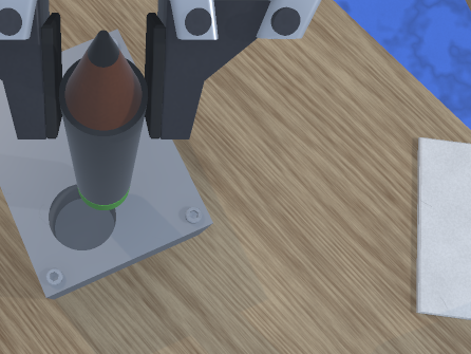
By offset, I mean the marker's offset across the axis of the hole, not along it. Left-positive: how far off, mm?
-7.7 mm
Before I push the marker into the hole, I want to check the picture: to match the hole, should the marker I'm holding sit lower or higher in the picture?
lower
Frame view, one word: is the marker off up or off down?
up
